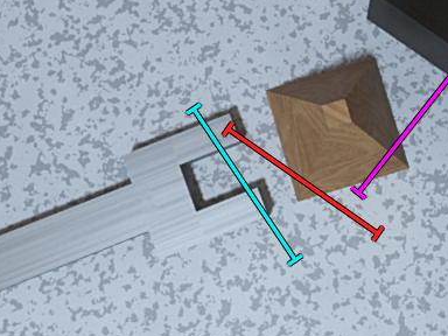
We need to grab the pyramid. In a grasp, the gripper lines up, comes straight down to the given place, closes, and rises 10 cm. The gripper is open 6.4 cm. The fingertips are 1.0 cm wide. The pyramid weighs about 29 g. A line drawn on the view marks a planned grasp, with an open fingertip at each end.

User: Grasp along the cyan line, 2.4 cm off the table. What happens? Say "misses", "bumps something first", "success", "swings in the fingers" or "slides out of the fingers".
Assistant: misses
